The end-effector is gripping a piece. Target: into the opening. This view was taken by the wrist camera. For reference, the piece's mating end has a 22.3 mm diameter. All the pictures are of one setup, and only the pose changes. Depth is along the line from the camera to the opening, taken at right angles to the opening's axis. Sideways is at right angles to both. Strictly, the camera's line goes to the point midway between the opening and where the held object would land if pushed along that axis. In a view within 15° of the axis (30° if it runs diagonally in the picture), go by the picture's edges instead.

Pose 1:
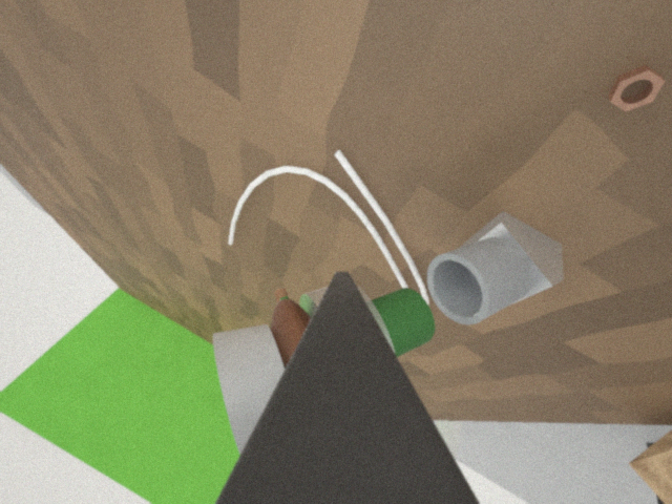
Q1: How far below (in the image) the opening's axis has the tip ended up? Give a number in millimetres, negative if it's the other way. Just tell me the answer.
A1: 2.5

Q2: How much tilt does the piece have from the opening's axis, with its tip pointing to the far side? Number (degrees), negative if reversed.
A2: -2.8

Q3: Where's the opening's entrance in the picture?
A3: (454, 289)

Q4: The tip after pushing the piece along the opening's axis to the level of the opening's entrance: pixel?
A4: (456, 294)

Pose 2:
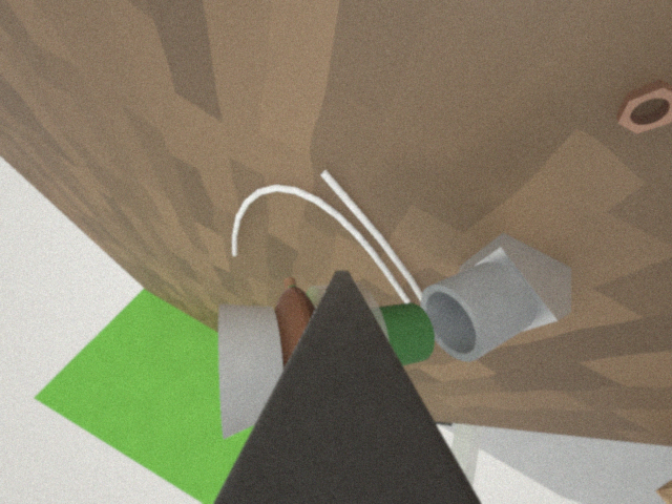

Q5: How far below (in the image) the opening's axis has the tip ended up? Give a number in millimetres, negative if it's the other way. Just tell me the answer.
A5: -2.6

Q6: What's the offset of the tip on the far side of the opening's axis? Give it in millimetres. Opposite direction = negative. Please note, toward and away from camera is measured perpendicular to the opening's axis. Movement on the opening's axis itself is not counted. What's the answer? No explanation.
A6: 1.9

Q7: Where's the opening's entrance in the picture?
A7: (448, 322)

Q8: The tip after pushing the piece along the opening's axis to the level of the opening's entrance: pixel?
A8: (442, 317)
